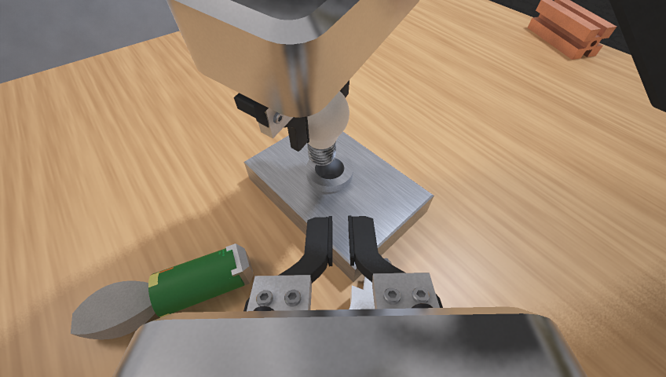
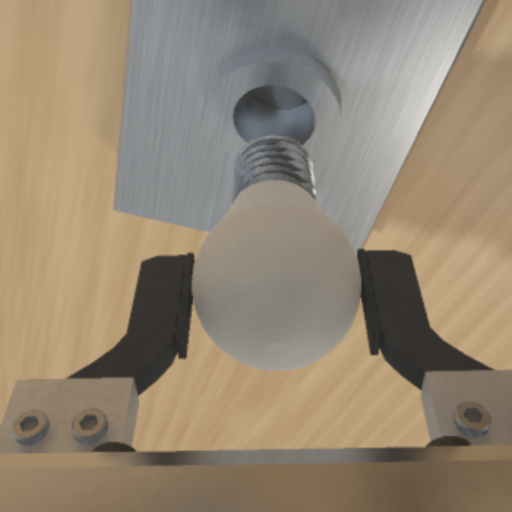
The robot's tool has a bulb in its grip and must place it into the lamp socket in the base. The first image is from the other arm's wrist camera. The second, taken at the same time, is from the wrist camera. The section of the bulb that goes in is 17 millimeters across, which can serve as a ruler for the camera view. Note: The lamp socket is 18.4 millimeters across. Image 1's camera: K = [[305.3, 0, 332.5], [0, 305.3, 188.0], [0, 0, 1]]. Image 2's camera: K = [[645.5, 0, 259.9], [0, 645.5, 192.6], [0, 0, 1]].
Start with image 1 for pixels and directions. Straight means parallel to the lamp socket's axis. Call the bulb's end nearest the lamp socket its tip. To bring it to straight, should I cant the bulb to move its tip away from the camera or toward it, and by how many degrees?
Tip toward the camera, 8°

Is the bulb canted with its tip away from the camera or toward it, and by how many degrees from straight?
Tip away from the camera, 8°

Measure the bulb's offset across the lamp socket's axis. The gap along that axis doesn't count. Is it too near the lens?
No

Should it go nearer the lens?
Yes

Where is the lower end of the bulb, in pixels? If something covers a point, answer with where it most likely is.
(321, 155)

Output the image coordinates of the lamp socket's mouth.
(329, 167)

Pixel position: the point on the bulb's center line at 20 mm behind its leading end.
(321, 133)

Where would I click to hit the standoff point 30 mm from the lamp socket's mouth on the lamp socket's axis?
(329, 131)

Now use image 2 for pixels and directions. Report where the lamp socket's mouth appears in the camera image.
(273, 120)

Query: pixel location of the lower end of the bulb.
(273, 164)

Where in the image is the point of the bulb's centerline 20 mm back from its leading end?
(274, 225)

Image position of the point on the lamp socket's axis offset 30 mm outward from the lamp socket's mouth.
(259, 215)

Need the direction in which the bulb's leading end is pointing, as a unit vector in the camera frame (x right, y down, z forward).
[0.00, -0.61, 0.79]

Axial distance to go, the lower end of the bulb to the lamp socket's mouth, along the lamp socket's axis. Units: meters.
0.0092 m

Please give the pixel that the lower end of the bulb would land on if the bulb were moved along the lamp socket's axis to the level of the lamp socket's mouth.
(276, 138)

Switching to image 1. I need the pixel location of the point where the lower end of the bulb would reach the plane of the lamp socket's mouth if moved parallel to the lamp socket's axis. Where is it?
(322, 165)
